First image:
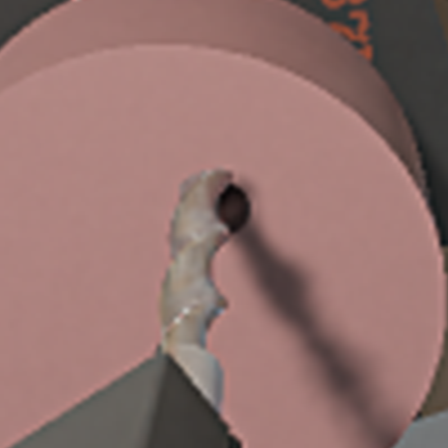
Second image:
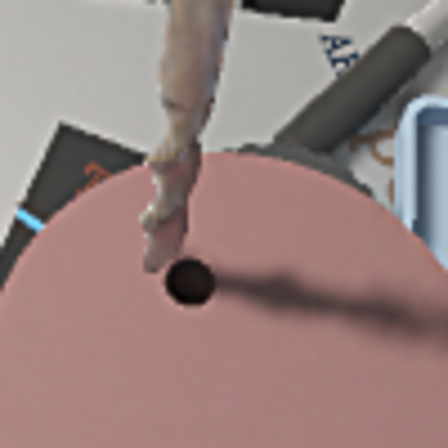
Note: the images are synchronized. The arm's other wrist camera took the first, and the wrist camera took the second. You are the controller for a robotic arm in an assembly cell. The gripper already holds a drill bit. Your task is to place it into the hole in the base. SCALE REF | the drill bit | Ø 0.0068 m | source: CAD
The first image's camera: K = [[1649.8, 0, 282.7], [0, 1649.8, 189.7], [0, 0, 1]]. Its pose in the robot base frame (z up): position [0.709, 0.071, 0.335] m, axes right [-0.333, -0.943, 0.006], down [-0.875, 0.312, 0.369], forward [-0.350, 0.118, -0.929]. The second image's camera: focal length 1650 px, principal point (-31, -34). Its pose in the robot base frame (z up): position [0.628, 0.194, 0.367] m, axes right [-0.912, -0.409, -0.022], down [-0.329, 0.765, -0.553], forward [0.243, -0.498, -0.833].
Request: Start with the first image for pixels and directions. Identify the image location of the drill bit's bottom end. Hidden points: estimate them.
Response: (206, 183)

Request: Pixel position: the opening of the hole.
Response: (220, 208)

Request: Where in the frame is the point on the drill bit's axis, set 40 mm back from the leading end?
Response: (189, 341)

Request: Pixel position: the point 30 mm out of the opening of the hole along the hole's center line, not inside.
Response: (211, 321)

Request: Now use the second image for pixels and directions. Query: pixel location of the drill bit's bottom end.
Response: (157, 252)

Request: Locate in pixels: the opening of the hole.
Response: (190, 282)

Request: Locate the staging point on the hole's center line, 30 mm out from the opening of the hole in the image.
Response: (212, 185)

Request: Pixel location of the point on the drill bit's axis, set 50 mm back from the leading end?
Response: (189, 67)

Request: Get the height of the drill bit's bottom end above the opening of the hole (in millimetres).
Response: 5 mm

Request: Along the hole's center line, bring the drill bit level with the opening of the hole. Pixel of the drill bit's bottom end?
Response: (154, 266)

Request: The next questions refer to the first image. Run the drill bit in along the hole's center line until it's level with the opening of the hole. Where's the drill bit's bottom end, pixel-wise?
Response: (207, 168)

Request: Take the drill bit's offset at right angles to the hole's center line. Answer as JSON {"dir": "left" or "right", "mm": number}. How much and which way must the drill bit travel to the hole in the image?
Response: {"dir": "right", "mm": 2}

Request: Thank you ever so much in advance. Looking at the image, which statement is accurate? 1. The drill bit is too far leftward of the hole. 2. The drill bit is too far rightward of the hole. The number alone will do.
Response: 1

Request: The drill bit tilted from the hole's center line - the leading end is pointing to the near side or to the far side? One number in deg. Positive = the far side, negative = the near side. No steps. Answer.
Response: 0

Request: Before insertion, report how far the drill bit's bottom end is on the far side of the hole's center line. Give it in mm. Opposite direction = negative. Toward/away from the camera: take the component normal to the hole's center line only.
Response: -5

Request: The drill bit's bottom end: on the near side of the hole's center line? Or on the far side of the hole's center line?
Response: Near side
